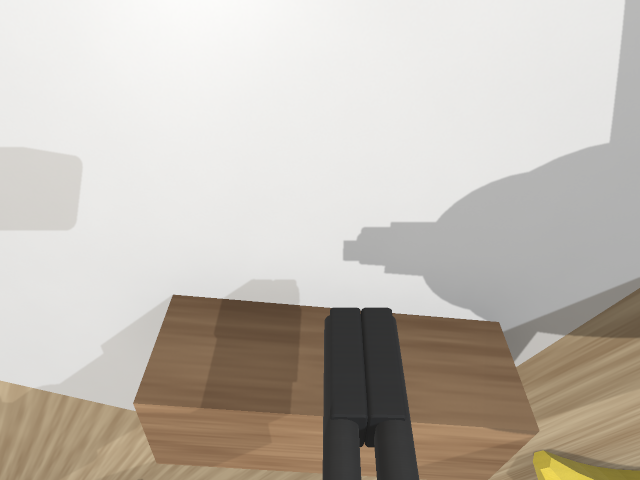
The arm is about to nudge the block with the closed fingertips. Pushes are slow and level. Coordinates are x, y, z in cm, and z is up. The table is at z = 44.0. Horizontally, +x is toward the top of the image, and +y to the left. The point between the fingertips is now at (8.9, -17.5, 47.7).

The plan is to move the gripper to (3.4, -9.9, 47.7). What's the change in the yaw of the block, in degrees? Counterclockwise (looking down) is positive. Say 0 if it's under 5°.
19

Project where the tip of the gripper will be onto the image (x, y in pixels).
(164, 404)

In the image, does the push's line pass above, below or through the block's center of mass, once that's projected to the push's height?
Above it
